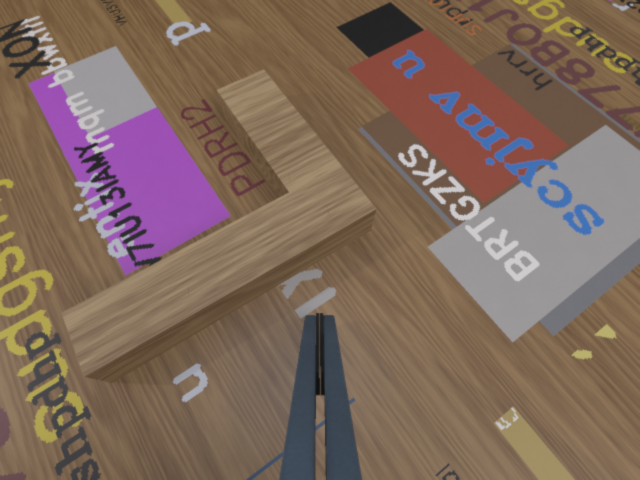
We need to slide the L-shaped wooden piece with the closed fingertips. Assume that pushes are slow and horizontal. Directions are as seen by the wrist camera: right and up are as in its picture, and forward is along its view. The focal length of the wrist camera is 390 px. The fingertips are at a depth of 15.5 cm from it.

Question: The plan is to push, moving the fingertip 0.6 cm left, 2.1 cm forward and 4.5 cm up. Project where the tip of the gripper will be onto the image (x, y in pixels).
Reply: (305, 215)

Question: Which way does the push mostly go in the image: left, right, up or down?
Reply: up

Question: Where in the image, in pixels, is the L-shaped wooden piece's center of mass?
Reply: (251, 215)

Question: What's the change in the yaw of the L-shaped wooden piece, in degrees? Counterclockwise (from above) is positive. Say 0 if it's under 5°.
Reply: 14

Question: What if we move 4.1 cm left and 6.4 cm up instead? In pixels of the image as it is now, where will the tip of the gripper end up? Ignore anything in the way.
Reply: (216, 162)
